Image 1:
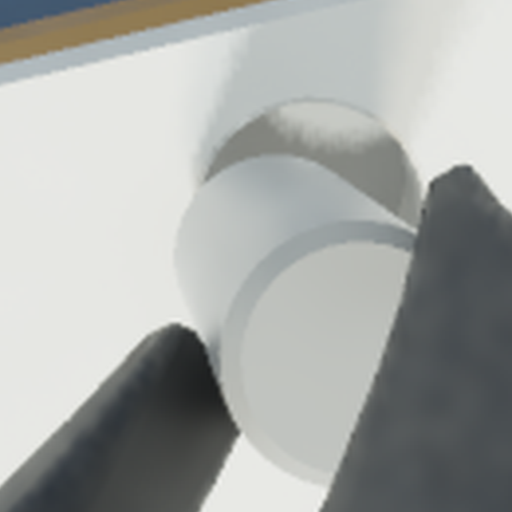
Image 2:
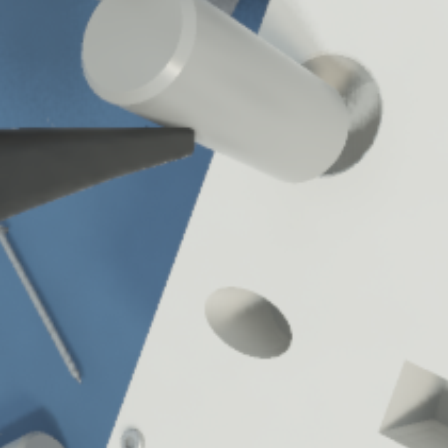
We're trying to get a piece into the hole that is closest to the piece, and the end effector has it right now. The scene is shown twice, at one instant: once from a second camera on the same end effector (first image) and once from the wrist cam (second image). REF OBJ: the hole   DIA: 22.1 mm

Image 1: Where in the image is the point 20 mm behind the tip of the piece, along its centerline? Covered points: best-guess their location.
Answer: (302,289)
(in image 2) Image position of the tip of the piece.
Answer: (303,132)
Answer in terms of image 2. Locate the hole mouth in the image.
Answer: (323,113)
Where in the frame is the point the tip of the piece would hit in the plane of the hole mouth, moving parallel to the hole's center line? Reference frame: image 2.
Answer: (321,137)
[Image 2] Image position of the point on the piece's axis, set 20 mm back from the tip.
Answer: (243,98)
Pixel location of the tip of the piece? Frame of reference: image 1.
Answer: (273,253)
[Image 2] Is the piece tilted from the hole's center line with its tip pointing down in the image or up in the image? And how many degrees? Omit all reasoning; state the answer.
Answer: 6.7 degrees down
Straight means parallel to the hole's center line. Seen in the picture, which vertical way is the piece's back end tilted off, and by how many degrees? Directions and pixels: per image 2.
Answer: Up, 6.7°
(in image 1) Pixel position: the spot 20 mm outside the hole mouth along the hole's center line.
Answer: (320,259)
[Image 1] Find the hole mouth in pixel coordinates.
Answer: (312,216)
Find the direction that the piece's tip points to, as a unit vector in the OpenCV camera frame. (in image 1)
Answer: [-0.16, -0.08, 0.98]
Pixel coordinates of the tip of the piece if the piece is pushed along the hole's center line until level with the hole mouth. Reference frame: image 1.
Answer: (272,239)
